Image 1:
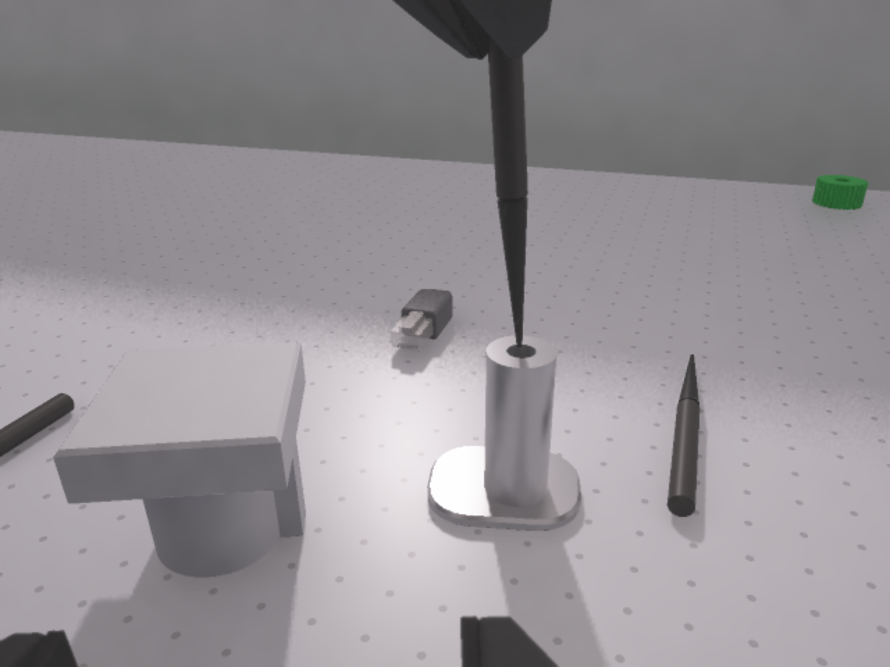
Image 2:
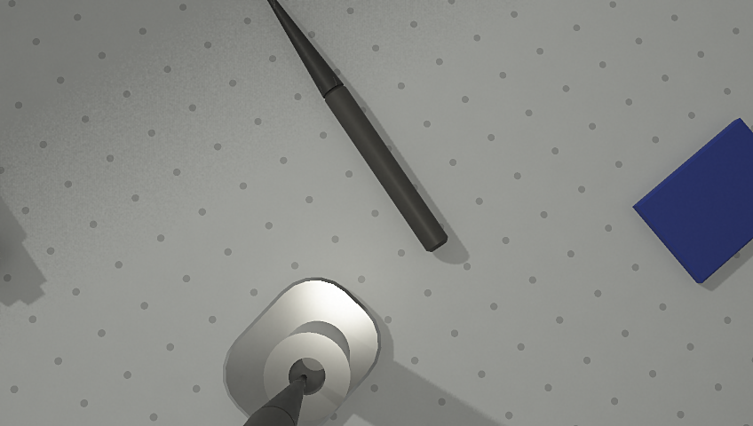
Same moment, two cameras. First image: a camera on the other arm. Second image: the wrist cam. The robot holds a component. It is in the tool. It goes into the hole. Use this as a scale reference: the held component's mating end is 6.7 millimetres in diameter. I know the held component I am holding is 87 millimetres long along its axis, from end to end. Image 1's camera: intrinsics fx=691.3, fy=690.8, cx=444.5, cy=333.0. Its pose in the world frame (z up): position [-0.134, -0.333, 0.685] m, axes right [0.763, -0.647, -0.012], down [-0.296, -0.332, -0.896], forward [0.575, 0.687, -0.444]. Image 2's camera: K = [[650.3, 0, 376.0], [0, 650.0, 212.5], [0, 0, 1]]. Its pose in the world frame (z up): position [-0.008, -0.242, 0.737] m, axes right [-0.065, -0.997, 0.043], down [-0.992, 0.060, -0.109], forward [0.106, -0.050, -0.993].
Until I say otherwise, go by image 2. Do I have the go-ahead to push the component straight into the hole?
Not yet. Tilt the component's tail end 3.1 deg to the right and 3.2 deg toward the top of the picture, pivoting on its tip. Shift the component 1 mm to the right. Then guide it straight in.
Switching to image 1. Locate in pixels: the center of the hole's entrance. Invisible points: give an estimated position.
(521, 351)
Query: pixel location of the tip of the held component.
(519, 346)
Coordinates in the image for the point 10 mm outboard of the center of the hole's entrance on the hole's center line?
(522, 313)
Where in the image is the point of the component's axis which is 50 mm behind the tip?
(509, 133)
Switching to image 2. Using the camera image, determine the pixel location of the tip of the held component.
(303, 377)
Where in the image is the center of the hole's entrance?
(307, 376)
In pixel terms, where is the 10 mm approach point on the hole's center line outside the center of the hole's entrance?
(303, 384)
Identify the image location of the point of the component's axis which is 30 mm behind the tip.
(278, 418)
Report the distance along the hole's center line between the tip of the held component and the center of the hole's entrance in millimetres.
1 mm
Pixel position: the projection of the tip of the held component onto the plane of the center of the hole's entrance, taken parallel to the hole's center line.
(303, 377)
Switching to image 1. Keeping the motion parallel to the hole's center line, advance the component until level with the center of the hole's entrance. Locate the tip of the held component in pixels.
(519, 350)
